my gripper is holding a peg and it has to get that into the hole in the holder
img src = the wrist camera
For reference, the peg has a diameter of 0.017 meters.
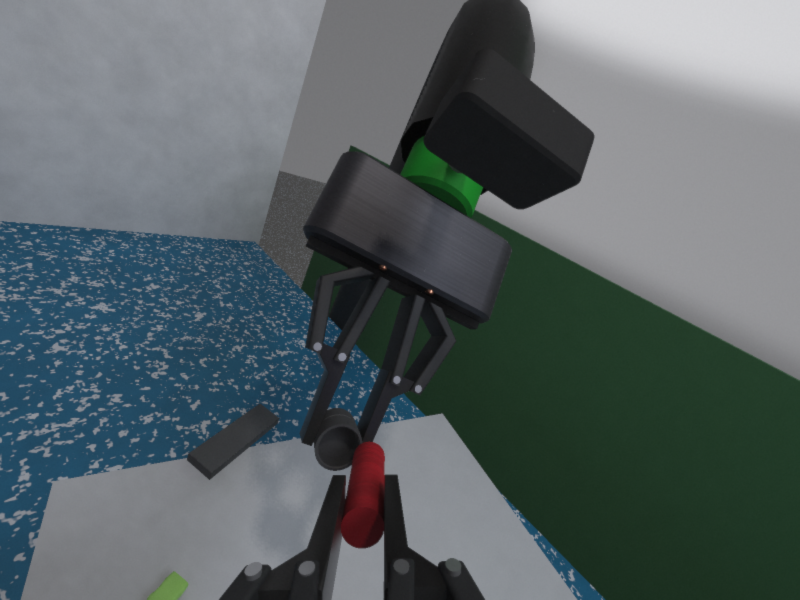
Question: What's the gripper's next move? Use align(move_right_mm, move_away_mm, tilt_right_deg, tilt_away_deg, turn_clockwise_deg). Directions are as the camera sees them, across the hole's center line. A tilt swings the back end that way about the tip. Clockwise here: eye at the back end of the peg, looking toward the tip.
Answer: align(-13.4, -10.3, 14, 5, 0)

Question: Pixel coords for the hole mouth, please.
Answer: (339, 447)

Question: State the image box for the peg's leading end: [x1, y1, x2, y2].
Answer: [353, 441, 384, 471]

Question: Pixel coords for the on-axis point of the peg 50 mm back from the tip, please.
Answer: (362, 526)

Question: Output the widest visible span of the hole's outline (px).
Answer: 43 px

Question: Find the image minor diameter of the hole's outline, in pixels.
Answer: 37 px

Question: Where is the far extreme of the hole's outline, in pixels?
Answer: (345, 465)

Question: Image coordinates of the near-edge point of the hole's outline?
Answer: (333, 429)

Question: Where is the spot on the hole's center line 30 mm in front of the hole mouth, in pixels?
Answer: (347, 480)

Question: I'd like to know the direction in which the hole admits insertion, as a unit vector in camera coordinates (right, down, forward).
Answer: [-0.29, -0.06, 0.95]

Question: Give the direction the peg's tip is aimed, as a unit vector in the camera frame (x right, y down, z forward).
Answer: [-0.03, -0.05, 1.00]

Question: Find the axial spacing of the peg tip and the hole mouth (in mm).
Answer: 3.4 mm

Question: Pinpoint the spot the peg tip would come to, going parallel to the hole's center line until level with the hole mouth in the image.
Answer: (367, 453)

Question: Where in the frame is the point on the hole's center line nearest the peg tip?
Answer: (339, 450)
